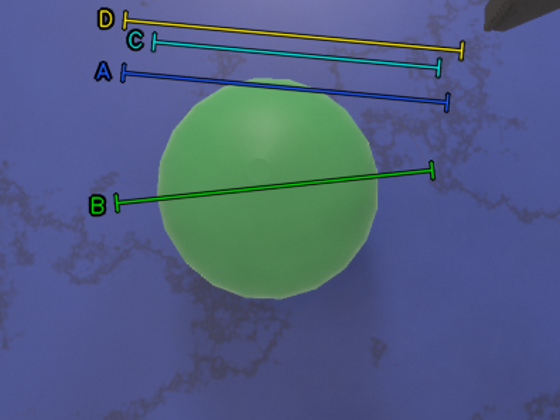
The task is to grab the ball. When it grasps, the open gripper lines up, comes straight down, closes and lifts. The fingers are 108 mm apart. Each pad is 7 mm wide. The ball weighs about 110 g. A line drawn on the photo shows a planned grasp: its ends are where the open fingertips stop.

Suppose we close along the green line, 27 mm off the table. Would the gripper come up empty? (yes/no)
no
